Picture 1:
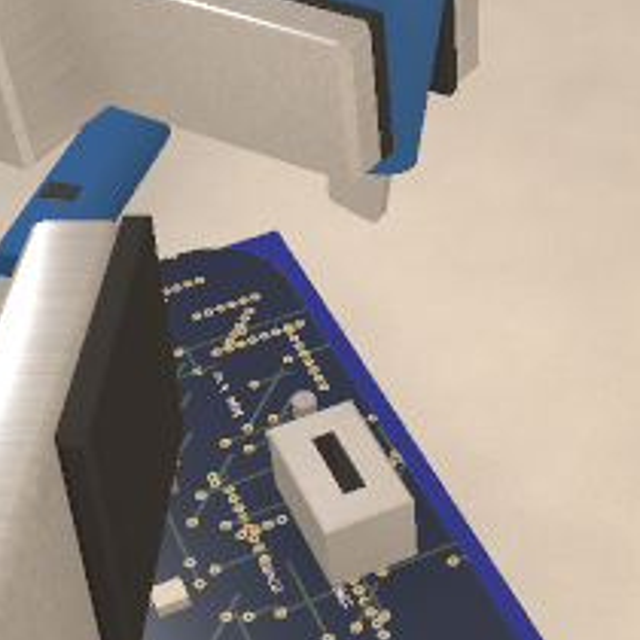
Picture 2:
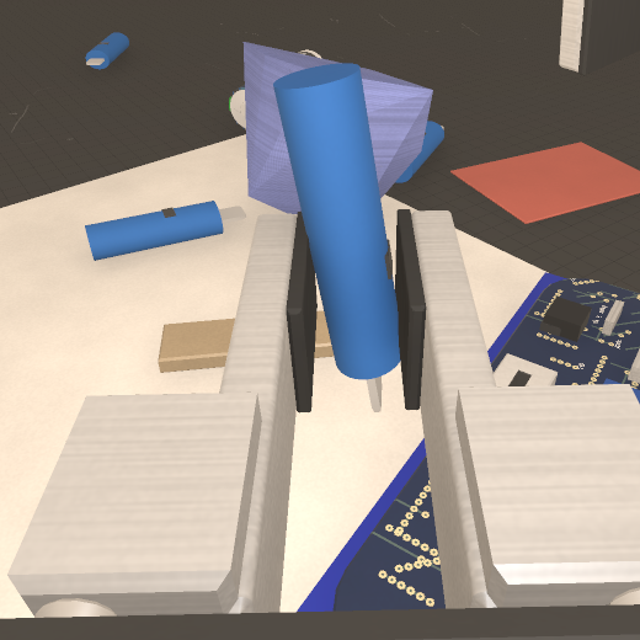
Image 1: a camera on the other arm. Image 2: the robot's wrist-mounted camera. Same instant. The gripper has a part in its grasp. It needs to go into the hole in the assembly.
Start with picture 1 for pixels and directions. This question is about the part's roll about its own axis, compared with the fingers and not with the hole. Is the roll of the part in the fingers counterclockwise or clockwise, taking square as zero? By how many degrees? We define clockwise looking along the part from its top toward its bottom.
clockwise, 4°
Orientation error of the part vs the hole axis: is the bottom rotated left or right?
left
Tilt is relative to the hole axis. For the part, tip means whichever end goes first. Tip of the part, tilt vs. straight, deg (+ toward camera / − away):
4°
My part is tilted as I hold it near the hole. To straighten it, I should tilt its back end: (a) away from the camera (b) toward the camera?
b
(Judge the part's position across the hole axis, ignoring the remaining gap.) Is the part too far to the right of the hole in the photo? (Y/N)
Y
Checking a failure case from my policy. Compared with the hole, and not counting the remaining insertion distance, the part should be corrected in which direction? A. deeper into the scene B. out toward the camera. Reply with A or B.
B
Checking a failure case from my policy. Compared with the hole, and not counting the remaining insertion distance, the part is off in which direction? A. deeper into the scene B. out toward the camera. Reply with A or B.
A
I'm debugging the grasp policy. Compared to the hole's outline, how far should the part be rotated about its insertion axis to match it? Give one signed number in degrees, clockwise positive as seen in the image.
30°
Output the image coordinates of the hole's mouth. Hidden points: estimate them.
[338, 462]
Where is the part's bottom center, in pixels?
[354, 210]
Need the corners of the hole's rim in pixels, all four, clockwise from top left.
[312, 439], [332, 431], [364, 485], [344, 493]
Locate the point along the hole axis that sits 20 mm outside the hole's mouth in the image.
[324, 338]
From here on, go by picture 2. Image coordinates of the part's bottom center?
[378, 399]
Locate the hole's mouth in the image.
[516, 386]
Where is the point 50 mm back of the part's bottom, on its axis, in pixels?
[320, 97]
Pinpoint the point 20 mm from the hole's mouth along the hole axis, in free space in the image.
[532, 305]
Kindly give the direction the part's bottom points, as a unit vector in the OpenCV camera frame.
[0.17, 0.85, 0.49]
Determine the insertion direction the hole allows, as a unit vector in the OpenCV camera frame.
[0.00, 0.80, 0.59]
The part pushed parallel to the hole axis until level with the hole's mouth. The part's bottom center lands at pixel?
[376, 446]
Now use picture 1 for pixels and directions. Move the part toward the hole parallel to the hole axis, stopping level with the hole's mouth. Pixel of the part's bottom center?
[360, 280]
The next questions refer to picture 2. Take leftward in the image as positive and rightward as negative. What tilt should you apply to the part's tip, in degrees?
11°
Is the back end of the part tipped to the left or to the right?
left
